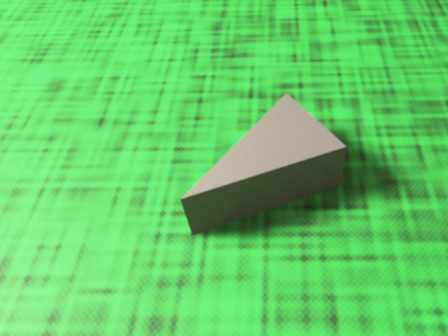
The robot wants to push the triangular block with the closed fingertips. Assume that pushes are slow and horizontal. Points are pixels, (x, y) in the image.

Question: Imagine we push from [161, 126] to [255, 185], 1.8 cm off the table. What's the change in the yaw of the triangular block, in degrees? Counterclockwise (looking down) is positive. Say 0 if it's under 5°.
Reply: 54
